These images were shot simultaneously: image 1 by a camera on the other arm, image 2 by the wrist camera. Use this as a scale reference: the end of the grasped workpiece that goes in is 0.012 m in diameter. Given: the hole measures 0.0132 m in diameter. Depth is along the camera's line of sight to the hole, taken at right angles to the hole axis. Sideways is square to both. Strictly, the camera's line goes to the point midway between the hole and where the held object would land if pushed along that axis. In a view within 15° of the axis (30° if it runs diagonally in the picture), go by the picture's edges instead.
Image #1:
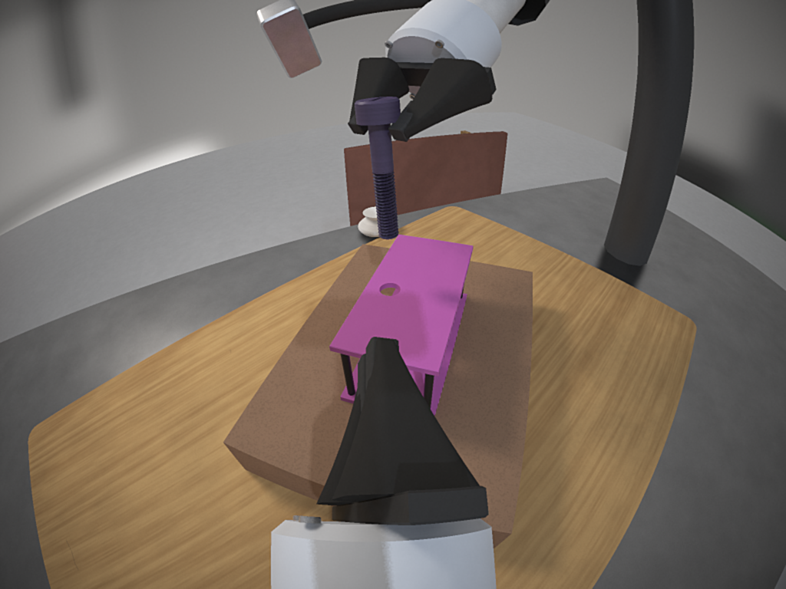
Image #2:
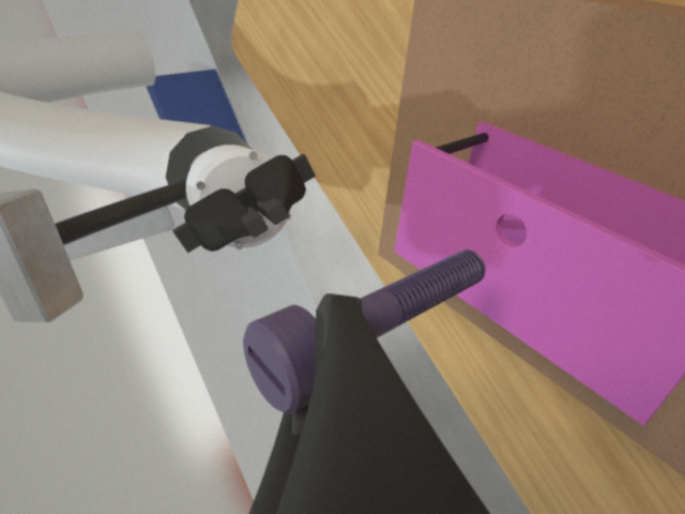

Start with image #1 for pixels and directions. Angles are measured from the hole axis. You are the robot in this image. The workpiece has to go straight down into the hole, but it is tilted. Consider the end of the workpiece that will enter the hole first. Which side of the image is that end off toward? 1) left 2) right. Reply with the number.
2

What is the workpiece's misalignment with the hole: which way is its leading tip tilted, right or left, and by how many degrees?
Right, 3 degrees

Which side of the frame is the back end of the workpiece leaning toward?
Left

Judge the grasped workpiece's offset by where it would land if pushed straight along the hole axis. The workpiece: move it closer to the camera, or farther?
Closer

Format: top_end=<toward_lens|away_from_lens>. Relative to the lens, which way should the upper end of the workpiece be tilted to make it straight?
top_end=toward_lens
